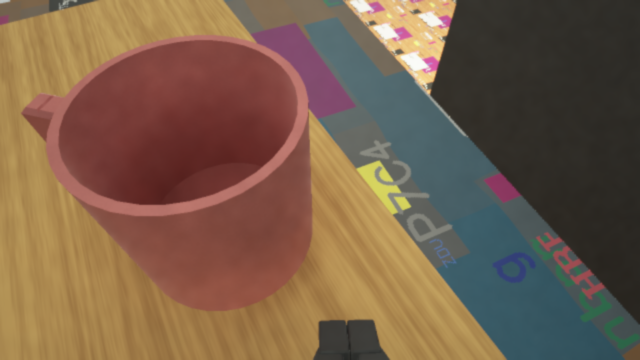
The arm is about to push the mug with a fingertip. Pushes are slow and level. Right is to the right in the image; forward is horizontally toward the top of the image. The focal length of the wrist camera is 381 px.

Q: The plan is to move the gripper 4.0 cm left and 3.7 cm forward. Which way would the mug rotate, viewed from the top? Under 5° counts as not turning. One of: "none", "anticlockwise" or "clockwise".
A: none

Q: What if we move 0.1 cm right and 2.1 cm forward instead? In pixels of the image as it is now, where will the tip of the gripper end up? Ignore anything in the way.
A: [347, 272]

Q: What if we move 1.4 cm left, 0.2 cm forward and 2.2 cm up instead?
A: [305, 301]

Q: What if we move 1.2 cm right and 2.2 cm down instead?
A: [372, 342]

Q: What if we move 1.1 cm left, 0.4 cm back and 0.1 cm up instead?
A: [316, 338]
